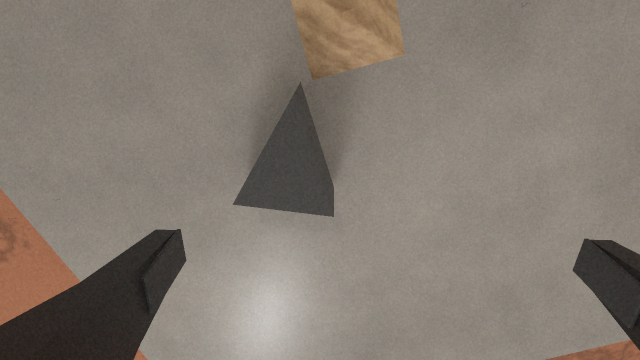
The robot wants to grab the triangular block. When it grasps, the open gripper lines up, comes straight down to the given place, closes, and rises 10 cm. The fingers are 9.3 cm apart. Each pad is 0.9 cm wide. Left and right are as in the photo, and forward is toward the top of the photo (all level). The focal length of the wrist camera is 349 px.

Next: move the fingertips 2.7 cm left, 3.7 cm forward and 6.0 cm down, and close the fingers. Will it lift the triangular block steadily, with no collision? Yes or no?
No

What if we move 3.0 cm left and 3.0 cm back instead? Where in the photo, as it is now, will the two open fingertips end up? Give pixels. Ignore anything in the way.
(96, 333) and (432, 343)

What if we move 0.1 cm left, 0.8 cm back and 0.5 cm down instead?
(193, 259) and (554, 268)

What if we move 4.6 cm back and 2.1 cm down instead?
(228, 317) and (497, 326)

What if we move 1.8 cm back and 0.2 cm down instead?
(197, 295) and (552, 305)

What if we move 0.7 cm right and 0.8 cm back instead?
(216, 272) and (596, 282)

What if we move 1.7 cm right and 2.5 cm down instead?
(270, 198) and (581, 204)

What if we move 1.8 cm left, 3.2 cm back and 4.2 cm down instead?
(193, 250) and (434, 256)

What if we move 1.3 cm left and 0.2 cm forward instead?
(128, 238) and (521, 247)
